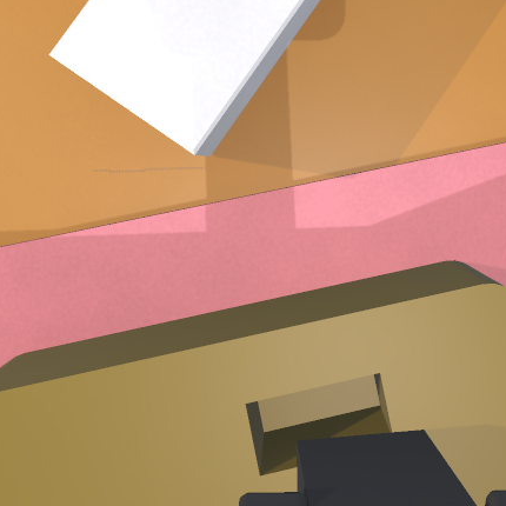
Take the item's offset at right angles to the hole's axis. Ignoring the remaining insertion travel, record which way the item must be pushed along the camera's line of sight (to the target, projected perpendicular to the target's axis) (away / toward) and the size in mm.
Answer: Toward, 3.9 mm

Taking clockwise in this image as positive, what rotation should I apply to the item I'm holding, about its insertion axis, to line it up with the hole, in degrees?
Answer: -11°

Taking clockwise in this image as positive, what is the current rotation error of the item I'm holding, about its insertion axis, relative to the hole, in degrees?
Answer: +11°

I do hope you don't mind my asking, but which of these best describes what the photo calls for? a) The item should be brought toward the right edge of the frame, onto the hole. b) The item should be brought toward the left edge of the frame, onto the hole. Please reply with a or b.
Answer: b

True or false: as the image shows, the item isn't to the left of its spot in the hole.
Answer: True

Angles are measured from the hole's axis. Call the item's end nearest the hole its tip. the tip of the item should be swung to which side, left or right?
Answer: right

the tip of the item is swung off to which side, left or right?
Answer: left
